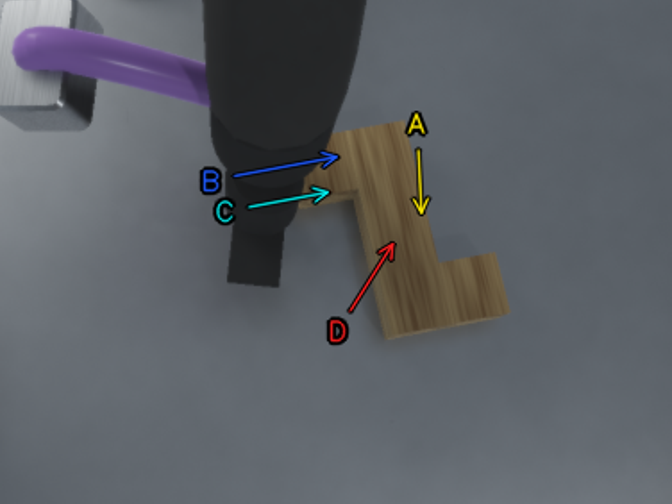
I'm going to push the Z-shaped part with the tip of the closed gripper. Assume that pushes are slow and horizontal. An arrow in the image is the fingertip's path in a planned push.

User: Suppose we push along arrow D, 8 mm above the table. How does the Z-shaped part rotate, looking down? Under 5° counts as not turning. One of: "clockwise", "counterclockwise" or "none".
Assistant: counterclockwise
